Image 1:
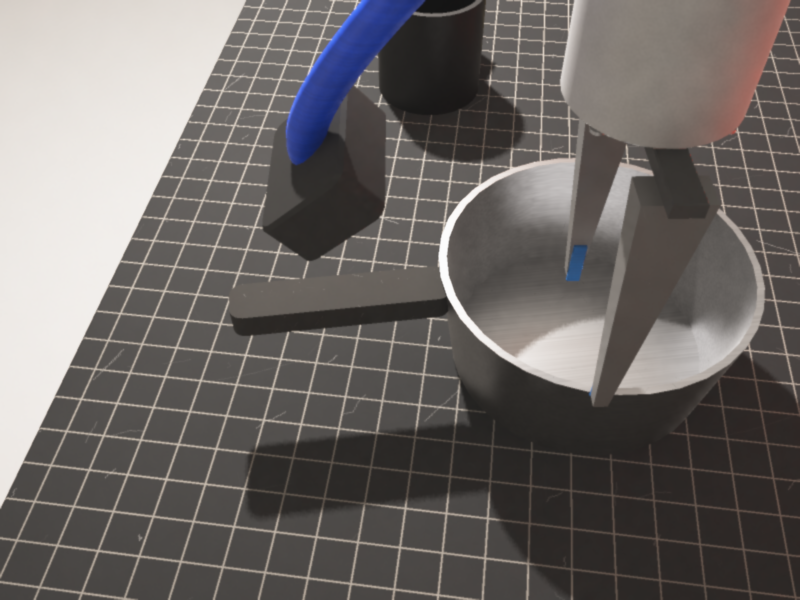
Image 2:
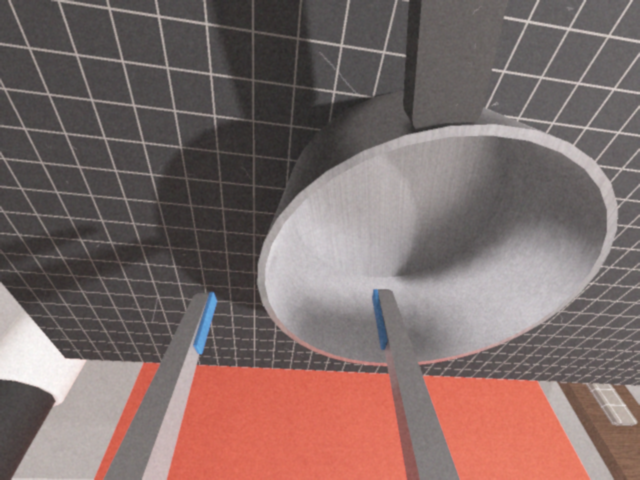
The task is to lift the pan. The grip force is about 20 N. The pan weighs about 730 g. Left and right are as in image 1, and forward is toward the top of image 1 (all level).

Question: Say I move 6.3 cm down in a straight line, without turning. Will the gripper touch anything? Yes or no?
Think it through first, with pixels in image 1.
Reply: Path of the gripper's tip: (583, 334) to (562, 412)
Height above the table: 8.8 cm to 2.6 cm
Nothing is in the way.
Answer: No
